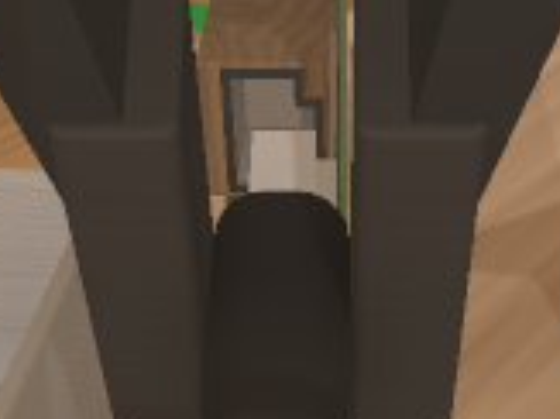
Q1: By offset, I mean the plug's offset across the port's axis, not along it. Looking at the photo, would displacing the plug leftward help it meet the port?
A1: Yes

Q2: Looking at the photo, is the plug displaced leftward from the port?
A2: No

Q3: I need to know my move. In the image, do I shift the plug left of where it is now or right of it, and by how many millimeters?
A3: Left of it, 3 mm

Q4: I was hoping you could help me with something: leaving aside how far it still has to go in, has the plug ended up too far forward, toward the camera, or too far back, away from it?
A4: forward

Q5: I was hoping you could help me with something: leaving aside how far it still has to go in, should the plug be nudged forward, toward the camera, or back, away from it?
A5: back

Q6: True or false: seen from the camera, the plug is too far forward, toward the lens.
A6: True

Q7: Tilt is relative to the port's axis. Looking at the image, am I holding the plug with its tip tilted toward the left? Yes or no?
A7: Yes

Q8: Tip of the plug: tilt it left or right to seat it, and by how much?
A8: Right by 3°

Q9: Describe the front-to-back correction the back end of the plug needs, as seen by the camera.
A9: Leaning toward the camera

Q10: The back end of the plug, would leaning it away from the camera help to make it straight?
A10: No
